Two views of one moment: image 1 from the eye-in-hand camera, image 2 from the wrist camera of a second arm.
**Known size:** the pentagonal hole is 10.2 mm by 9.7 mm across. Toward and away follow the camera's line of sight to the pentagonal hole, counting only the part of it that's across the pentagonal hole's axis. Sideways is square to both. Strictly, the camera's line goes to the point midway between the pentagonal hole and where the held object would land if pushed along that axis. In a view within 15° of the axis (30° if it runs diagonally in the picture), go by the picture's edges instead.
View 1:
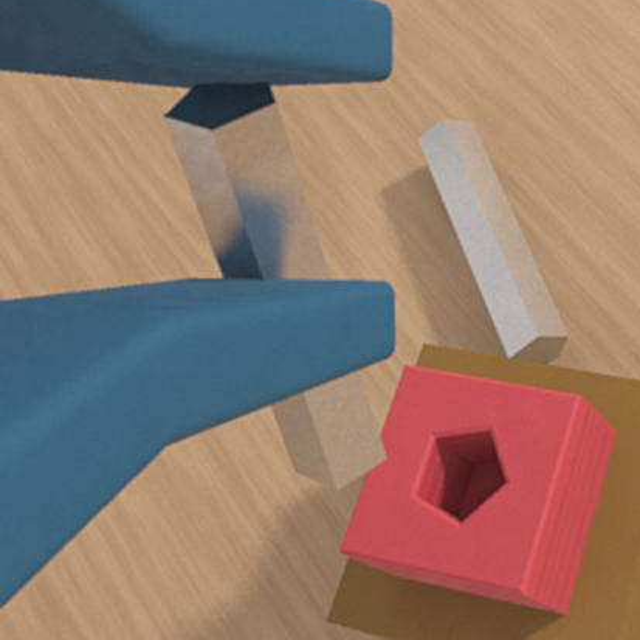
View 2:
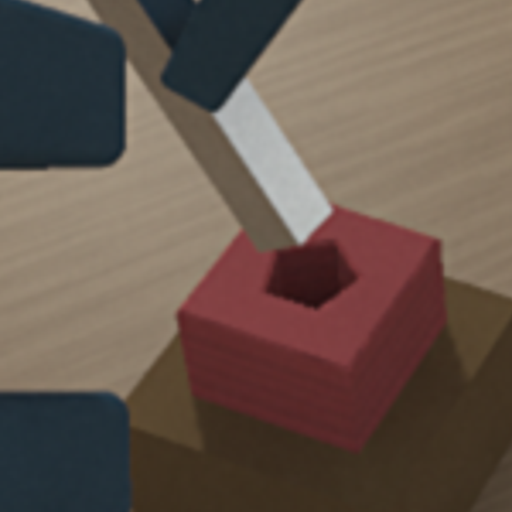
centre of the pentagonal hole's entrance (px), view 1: (459, 472)

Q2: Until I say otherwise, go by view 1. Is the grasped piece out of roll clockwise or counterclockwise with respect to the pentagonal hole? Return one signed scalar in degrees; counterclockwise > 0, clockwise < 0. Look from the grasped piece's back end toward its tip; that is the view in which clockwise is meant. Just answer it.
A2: 7

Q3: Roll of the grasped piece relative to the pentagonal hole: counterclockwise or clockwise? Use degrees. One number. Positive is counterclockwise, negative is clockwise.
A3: 7
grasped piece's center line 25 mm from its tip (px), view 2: (165, 32)
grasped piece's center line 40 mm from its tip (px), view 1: (225, 105)

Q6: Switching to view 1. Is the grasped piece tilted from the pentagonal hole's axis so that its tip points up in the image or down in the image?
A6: down

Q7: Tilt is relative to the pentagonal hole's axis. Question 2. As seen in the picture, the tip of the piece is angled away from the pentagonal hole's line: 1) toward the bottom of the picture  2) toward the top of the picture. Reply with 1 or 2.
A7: 1
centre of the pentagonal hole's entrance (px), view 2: (310, 272)
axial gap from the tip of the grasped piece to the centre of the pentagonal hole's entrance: 13.9 mm
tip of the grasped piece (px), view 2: (294, 226)
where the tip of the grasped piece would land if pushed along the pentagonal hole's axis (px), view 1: (403, 488)

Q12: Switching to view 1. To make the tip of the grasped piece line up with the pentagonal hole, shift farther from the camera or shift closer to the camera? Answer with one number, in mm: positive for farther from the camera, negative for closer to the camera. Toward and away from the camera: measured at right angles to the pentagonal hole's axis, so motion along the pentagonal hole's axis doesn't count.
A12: -4.8
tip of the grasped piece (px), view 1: (342, 454)
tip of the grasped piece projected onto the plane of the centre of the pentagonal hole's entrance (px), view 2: (306, 315)

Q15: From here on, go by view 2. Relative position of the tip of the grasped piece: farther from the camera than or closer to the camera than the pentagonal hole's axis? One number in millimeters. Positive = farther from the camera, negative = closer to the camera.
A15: -6.4

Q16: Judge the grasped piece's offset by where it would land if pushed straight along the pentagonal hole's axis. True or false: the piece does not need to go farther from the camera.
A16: False
